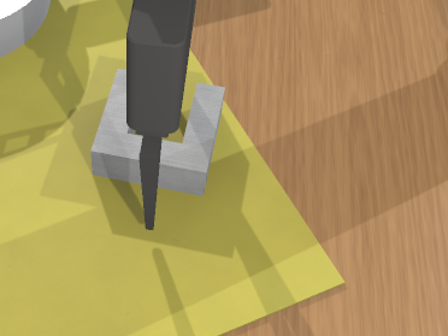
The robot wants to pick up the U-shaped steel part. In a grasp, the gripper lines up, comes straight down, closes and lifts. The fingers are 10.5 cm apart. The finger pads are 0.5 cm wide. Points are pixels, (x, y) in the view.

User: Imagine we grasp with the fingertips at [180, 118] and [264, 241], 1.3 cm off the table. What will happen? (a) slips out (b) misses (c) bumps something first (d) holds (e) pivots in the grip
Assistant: e
